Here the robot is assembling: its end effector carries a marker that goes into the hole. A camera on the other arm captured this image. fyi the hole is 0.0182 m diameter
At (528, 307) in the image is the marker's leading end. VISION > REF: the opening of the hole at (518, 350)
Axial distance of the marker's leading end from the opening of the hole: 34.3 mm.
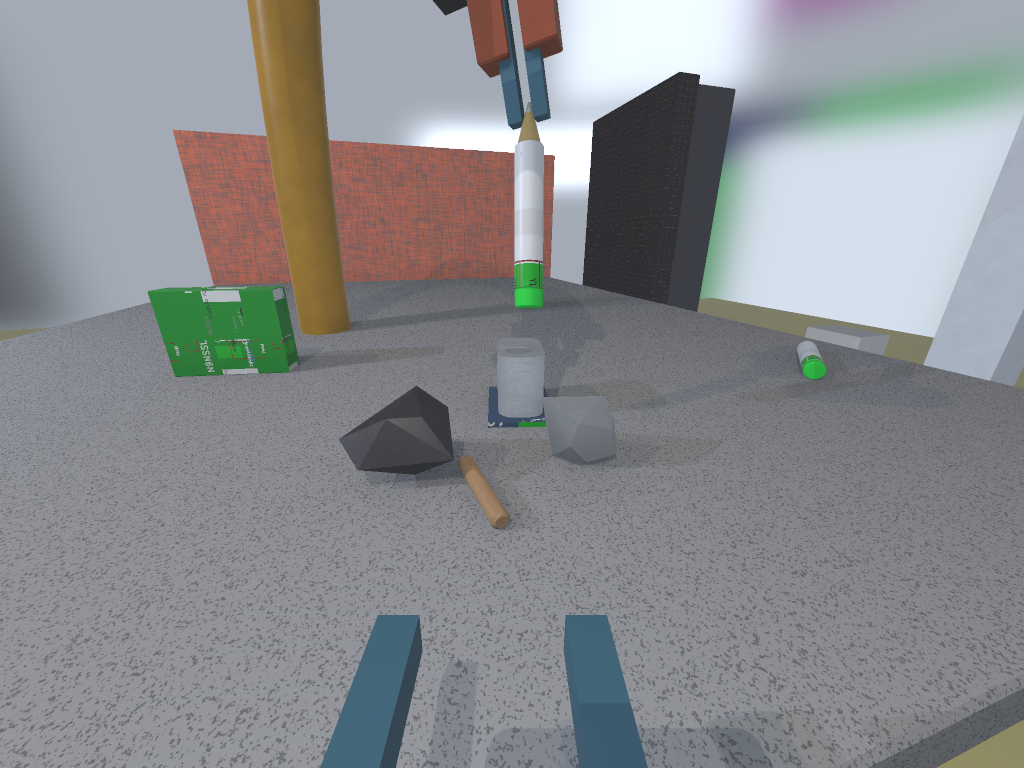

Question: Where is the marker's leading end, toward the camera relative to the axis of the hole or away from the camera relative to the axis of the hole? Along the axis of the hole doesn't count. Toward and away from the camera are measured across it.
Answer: Toward

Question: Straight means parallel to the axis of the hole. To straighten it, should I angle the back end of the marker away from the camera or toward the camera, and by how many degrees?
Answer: Toward the camera, 13 degrees

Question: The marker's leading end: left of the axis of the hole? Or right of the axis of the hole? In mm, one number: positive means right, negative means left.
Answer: +6.3

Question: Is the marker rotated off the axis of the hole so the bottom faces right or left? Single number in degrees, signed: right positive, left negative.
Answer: +1
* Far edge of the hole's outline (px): (518, 347)
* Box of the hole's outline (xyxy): [506, 347, 531, 353]
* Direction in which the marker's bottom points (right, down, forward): [0.00, 0.99, 0.12]
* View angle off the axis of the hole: 74°
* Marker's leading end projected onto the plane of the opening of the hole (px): (527, 359)
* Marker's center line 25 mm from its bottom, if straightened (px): (529, 266)
